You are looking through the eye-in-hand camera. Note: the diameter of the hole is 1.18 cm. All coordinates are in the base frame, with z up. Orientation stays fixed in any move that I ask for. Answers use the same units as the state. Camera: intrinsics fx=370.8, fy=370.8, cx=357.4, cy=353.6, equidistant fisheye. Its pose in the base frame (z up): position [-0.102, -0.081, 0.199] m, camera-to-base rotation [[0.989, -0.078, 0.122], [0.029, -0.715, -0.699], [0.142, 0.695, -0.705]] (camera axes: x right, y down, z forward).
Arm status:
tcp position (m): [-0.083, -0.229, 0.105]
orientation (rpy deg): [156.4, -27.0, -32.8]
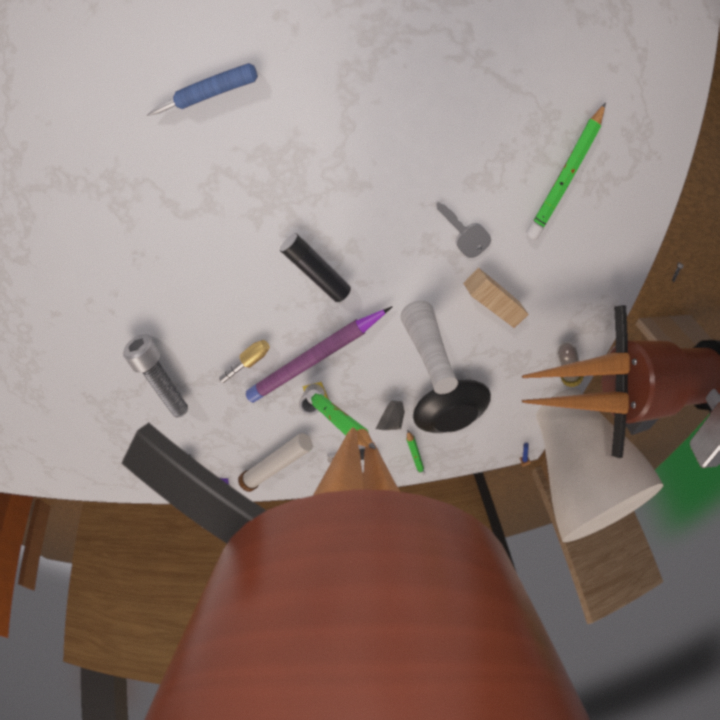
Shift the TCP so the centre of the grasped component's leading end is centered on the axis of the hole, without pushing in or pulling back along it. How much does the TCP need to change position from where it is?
[-0.005, -0.009, 0.005]
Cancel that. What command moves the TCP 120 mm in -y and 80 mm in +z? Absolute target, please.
[-0.083, -0.349, 0.185]
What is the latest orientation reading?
[156.4, -27.0, -32.8]
